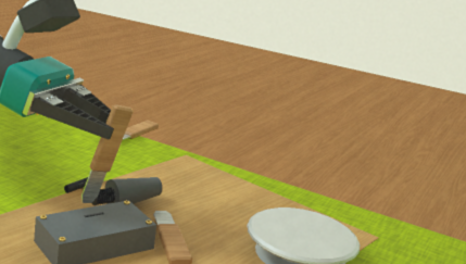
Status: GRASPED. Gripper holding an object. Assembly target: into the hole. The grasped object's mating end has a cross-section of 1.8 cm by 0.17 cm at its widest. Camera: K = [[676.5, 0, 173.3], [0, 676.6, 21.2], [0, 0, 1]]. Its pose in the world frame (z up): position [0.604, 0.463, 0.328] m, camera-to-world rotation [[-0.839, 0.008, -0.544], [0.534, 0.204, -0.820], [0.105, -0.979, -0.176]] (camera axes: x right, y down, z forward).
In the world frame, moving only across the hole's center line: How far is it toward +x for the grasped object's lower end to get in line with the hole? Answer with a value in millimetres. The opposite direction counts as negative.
-5
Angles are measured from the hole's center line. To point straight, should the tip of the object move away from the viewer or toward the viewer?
away
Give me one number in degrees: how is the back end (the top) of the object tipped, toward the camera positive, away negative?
-2°
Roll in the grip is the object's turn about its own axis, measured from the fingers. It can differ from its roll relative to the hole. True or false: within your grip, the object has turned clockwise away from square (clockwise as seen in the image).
True
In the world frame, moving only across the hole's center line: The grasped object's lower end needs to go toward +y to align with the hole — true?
Yes
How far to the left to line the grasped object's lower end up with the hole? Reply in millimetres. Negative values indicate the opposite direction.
-8
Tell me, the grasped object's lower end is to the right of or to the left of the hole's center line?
Left
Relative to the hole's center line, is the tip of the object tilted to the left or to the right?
Left
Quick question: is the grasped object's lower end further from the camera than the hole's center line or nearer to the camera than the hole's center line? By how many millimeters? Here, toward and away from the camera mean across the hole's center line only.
Can't tell exactly from this view: somewhere between 2 mm further and 12 mm further. A closer look or another angle would help.
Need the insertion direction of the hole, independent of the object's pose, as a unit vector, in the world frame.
[0.00, 0.00, -1.00]
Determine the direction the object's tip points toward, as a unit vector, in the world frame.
[0.25, -0.09, -0.96]
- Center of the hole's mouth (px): [94, 214]
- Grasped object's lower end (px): [86, 202]
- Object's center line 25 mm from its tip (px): [95, 179]
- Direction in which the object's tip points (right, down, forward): [-0.36, 0.93, 0.10]
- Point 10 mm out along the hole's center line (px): [95, 204]
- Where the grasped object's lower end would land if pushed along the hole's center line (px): [85, 211]
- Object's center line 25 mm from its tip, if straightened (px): [88, 178]
